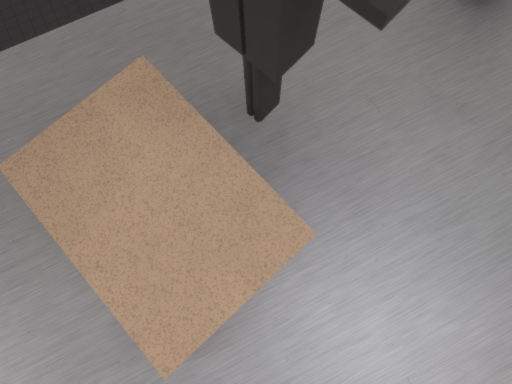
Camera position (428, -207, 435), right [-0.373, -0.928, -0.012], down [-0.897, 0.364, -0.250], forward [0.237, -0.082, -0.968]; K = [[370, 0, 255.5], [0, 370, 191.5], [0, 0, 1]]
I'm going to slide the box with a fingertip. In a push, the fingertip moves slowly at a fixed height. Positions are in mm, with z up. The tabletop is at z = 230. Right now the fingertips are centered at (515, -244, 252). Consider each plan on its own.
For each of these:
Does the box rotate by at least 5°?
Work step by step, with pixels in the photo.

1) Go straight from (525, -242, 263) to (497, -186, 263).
Center of mass: (164, 209)
Path: (252, 82) to (166, 168)
Looking along the push, its line passes 10 mm right of the center of mass.
Pushing on the right turns it counterclockwise.
Answer: Yes.

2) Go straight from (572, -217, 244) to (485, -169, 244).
Center of mass: (164, 209)
Path: (184, 47) to (153, 210)
Looking along the push, its line passes 8 mm right of the center of mass.
Pushing on the right turns it counterclockwise.
Answer: Yes.
